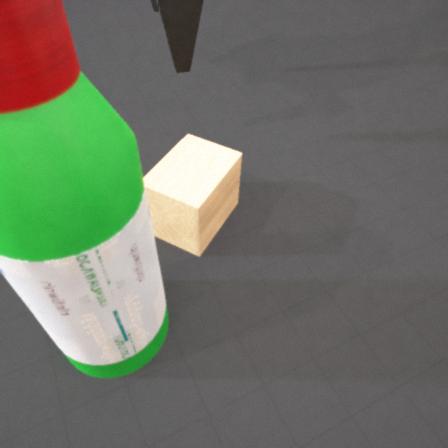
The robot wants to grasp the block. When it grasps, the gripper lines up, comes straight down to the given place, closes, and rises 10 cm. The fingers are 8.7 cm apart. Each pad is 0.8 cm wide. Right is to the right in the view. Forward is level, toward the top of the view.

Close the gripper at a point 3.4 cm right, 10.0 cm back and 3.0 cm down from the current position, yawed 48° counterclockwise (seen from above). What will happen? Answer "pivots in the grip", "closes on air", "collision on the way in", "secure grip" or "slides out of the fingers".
secure grip
